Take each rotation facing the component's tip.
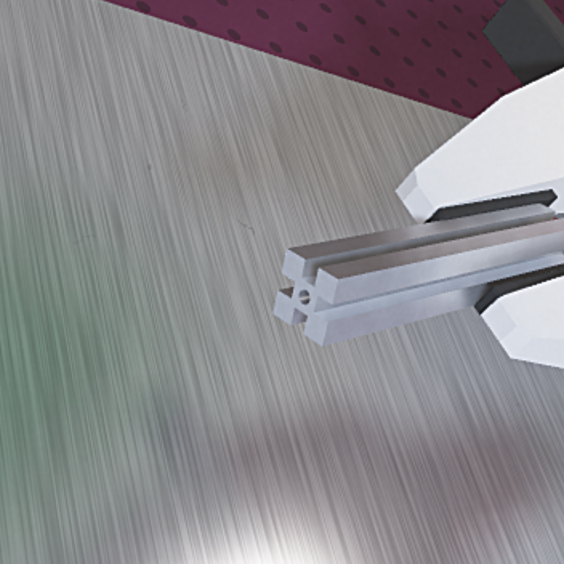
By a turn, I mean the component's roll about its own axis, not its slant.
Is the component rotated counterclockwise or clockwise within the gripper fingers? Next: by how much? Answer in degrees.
28.2° counterclockwise

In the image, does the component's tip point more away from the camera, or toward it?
Toward
